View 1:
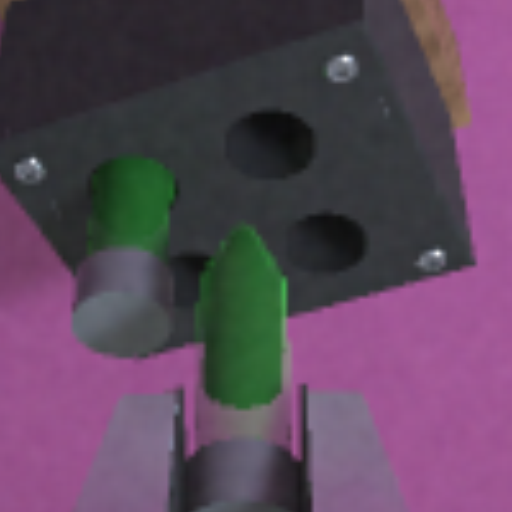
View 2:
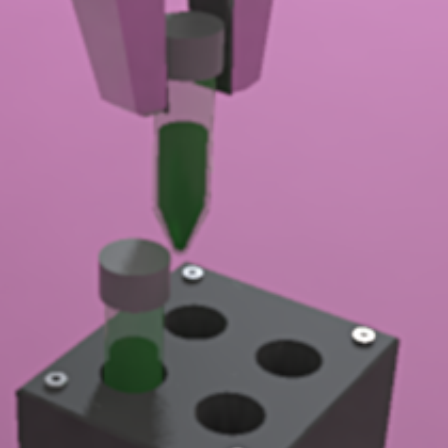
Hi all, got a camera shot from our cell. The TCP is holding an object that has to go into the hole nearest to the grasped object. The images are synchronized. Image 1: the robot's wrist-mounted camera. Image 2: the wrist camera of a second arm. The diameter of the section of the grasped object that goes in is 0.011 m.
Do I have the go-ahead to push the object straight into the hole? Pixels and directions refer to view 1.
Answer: Not yet. Shift the object 4 mm right. Then guide it straight in.
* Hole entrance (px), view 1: (270, 146)
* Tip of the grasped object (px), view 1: (242, 230)
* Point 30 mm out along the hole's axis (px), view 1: (273, 306)
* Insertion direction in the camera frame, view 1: [-0.01, -0.70, 0.72]
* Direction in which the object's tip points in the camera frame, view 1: [-0.01, -0.69, 0.72]
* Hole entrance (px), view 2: (195, 322)
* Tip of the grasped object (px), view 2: (179, 251)
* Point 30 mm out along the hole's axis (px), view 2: (200, 190)
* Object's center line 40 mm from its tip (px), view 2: (185, 57)
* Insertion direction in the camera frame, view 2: [0.01, 0.84, 0.55]
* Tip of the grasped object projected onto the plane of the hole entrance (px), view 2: (177, 326)
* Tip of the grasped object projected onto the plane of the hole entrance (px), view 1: (242, 143)
